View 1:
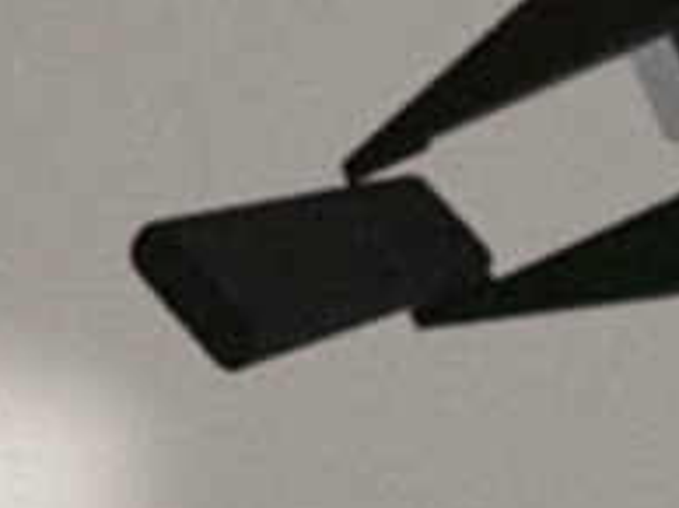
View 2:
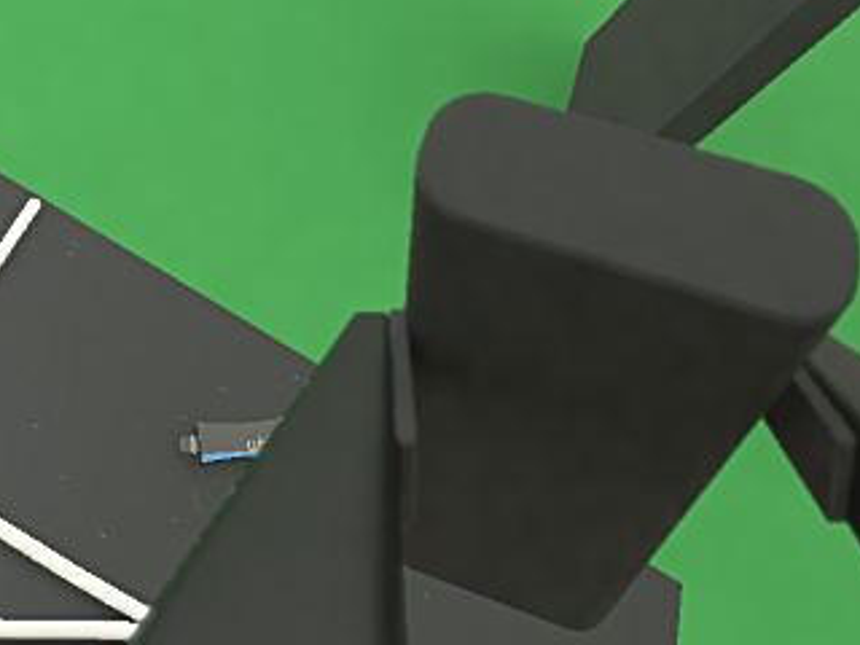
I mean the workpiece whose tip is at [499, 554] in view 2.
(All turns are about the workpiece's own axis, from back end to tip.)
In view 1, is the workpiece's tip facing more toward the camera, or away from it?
Toward

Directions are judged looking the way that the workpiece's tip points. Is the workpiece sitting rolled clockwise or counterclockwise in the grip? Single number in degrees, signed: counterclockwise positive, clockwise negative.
-19

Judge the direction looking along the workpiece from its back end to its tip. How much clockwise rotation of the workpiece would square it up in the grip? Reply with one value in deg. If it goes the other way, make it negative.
-19
